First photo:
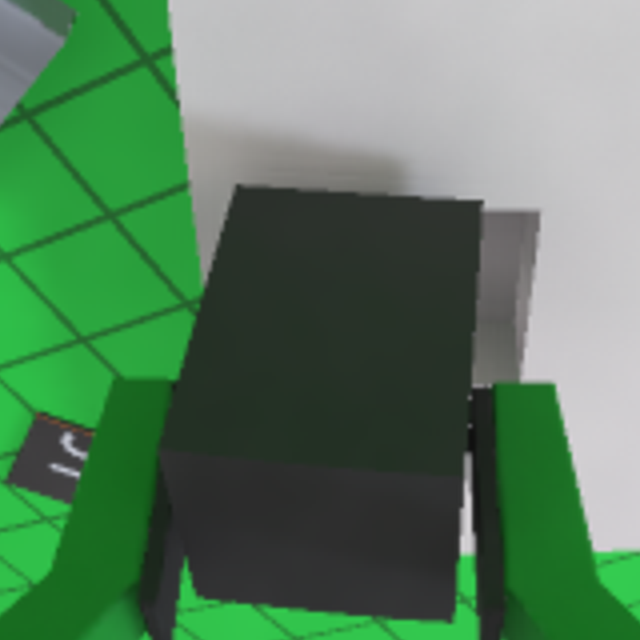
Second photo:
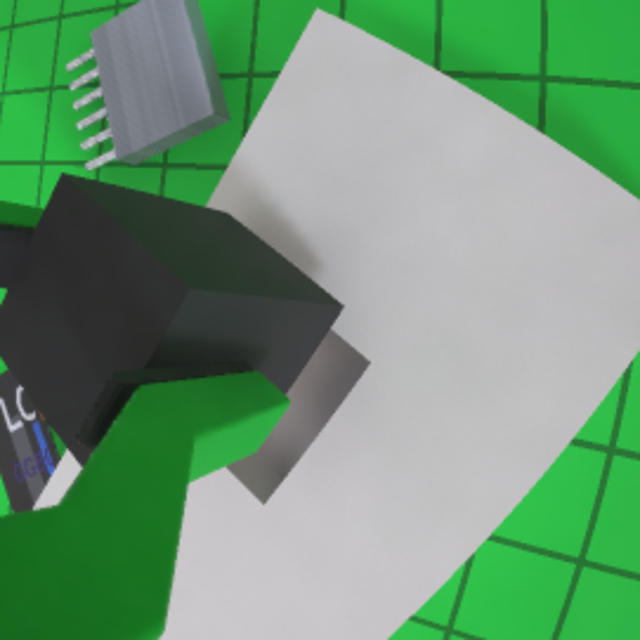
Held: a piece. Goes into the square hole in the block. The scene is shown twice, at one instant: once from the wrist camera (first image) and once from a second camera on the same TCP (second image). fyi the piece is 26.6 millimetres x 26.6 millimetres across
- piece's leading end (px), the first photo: (360, 280)
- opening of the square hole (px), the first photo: (403, 303)
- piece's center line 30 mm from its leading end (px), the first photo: (324, 498)
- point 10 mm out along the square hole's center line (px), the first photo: (403, 366)
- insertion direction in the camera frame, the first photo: [0.00, -0.56, 0.83]
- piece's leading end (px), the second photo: (240, 326)
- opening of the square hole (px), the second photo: (249, 377)
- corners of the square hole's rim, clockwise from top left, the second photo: (232, 248), (371, 362), (263, 505), (148, 388)
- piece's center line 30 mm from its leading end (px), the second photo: (104, 318)
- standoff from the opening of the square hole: 3 mm
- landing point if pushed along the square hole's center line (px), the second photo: (250, 325)
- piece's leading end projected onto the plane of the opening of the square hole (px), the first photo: (361, 261)

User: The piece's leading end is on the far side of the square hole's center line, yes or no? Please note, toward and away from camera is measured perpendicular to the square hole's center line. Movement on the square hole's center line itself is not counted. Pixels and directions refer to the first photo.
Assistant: no

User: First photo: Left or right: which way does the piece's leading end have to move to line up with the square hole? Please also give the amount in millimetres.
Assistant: right, 5 mm

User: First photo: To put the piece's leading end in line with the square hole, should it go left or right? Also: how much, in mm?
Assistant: right, 5 mm

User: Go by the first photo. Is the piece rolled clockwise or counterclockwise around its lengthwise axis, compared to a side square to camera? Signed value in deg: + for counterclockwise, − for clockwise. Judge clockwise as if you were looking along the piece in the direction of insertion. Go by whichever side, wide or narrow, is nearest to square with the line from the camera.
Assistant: 8

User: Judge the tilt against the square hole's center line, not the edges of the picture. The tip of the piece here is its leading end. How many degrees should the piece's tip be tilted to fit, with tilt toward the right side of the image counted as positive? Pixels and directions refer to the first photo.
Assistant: -5°

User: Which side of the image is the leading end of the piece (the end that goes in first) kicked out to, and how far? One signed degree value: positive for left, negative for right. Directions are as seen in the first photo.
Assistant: -5°

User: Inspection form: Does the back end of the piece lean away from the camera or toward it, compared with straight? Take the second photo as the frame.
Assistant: The back end leans 4° away from the camera.
